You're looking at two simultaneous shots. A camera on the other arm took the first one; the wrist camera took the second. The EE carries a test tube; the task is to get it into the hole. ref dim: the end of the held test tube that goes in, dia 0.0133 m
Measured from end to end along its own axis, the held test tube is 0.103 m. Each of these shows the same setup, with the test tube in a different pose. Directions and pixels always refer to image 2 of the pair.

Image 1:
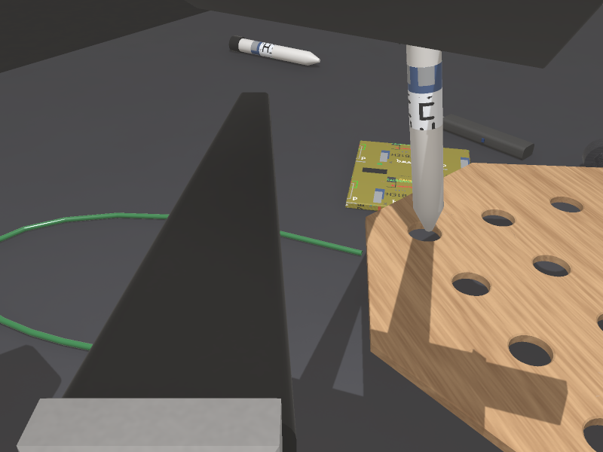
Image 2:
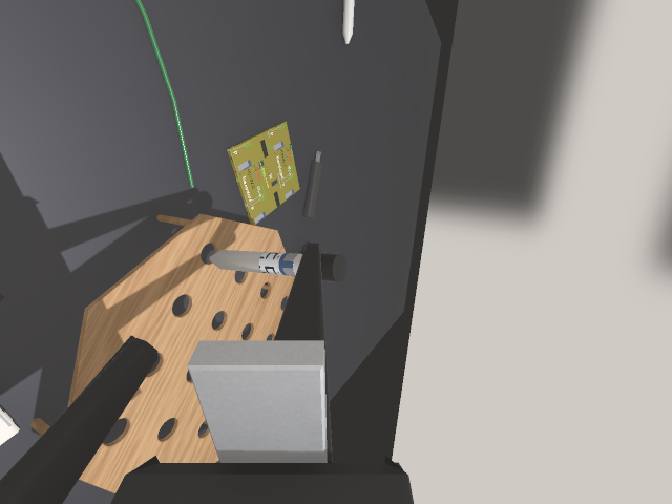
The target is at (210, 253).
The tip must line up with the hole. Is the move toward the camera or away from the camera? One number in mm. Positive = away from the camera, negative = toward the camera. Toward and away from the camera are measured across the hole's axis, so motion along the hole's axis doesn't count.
+1
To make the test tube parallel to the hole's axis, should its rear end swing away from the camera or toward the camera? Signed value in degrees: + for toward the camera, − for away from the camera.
-5.3
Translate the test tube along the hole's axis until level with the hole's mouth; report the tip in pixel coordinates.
(208, 257)

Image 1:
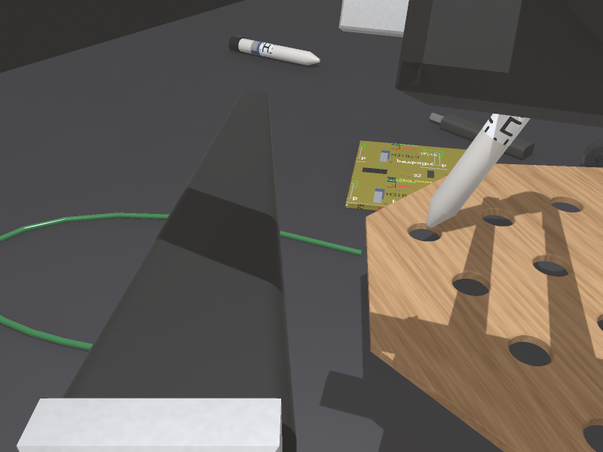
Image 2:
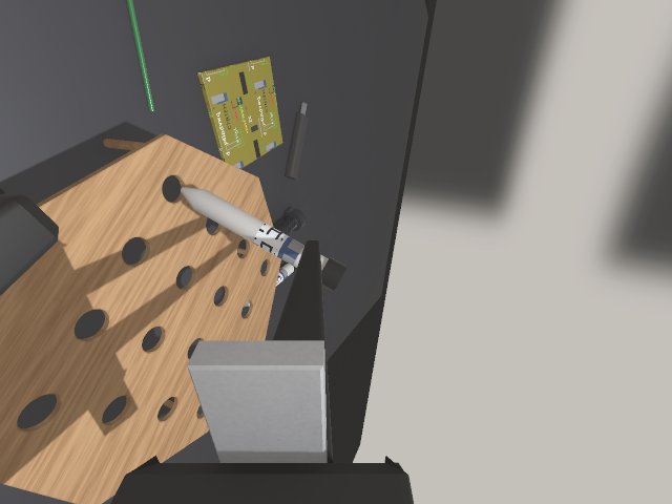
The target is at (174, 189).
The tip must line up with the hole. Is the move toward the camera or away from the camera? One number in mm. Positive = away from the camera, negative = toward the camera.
-4
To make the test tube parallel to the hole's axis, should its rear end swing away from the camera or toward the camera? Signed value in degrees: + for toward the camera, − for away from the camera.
+17.4
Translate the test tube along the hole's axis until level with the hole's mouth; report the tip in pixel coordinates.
(181, 189)

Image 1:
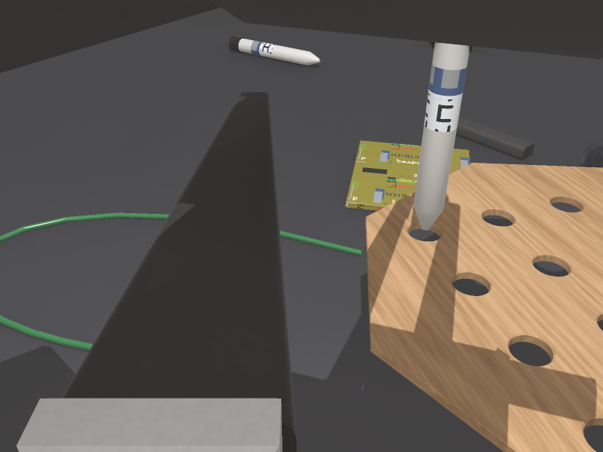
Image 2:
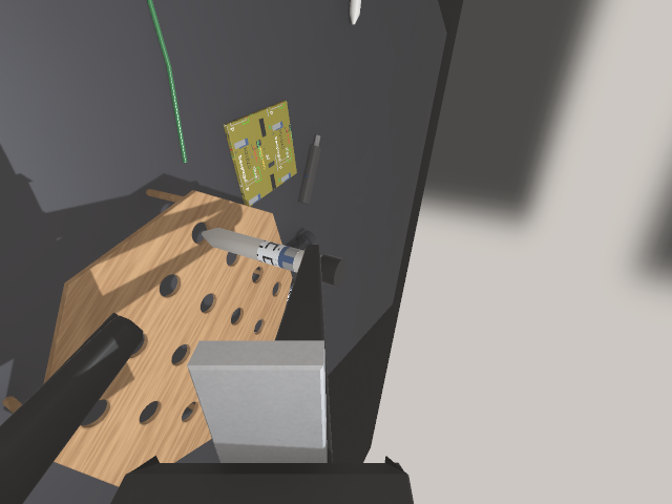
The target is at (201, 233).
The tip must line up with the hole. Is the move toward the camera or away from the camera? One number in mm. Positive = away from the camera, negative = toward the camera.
0
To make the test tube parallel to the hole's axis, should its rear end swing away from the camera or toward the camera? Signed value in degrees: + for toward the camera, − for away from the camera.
0.0
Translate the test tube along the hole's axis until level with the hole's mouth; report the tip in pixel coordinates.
(201, 233)

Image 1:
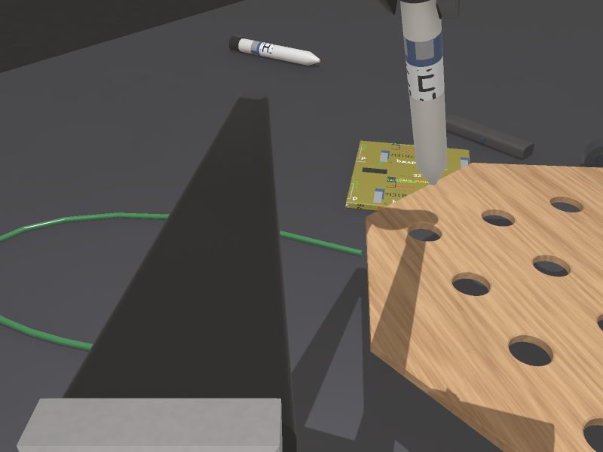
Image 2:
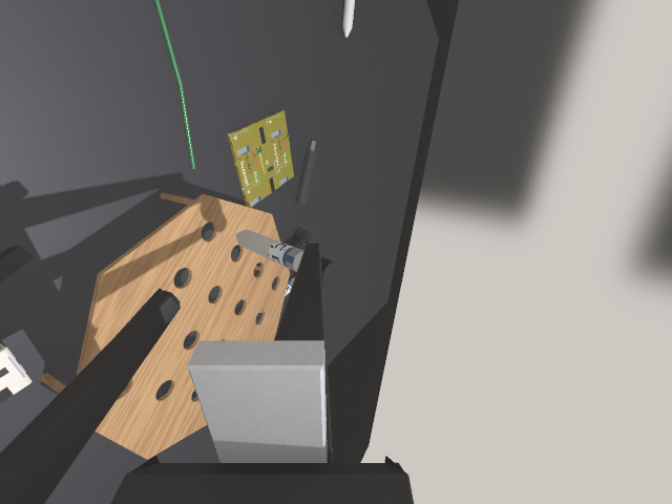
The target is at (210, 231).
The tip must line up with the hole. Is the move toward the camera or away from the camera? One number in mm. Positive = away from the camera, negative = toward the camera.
-5
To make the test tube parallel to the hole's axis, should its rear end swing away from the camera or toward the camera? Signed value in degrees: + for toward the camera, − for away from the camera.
-19.1
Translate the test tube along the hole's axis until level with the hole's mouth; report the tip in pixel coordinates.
(215, 229)

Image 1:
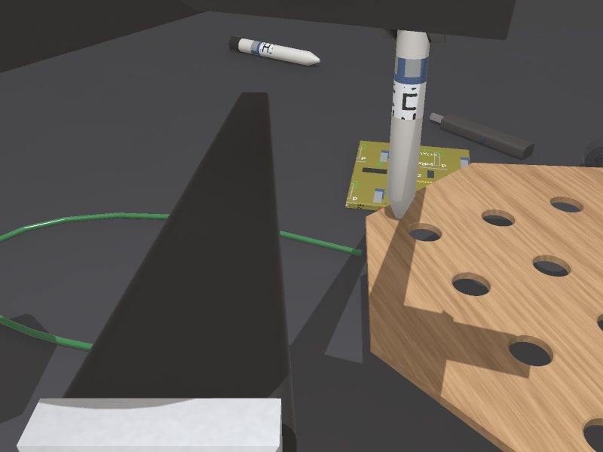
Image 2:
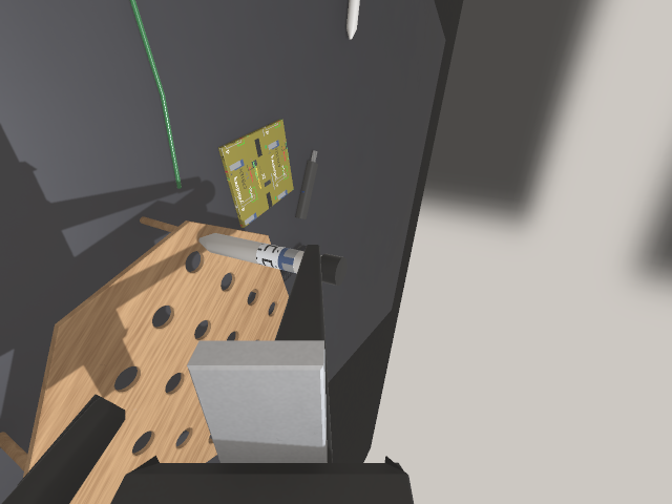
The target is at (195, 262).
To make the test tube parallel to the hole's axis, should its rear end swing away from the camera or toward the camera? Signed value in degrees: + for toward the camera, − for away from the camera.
+0.5
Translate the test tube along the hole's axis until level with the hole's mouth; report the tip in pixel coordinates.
(200, 239)
